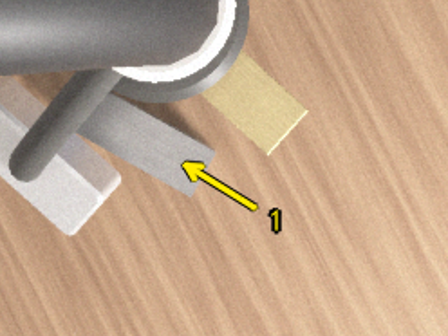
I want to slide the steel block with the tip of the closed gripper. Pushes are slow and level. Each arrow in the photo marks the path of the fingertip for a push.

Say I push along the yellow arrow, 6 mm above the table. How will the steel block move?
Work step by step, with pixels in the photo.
The push goes from [254, 207] to [185, 165].
In the photo, it goes mostly left.
The center of mass is at [142, 138].
The push's line passes through the center of mass.
Pushing left, through the center of mass, slides it with almost no turn.
Answer: It slides along with almost no turn.
